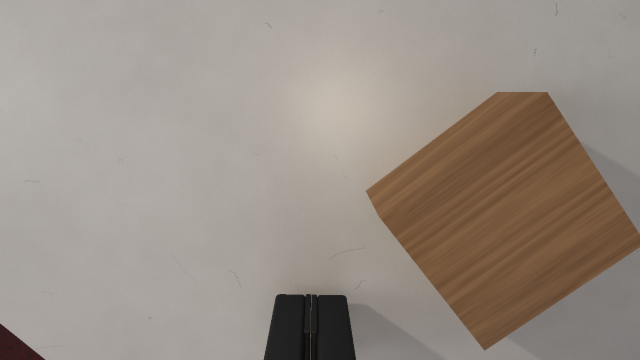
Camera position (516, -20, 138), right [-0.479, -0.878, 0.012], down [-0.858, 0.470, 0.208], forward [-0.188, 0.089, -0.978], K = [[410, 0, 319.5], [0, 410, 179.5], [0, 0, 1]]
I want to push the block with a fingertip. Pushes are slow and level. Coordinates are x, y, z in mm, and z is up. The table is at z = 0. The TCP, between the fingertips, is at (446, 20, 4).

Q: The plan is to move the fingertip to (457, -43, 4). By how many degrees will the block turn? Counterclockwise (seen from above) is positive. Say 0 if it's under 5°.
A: 0
